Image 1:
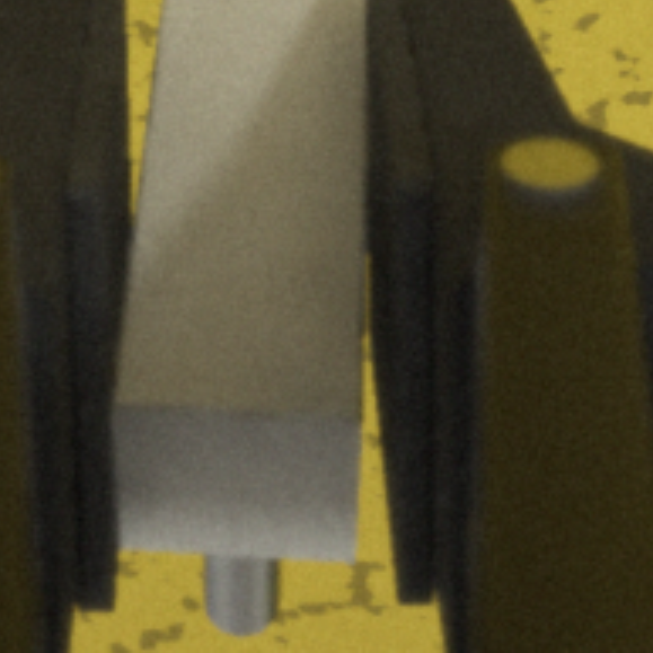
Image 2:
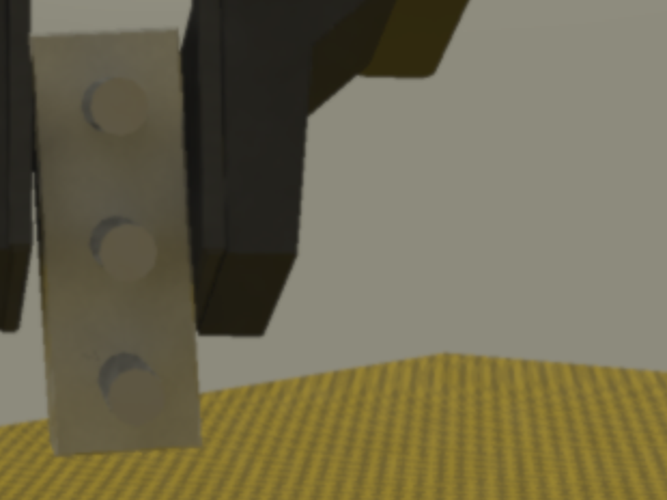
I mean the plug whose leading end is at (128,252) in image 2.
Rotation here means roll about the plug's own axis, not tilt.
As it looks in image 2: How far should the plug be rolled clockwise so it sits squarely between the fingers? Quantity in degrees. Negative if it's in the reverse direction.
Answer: 4

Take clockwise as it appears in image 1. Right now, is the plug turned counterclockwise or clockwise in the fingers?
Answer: Clockwise

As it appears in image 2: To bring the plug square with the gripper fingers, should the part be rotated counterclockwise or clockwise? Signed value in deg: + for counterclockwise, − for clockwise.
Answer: -4

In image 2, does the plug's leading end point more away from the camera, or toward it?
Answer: Toward

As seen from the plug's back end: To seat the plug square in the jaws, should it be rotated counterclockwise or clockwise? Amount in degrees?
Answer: 4° counterclockwise
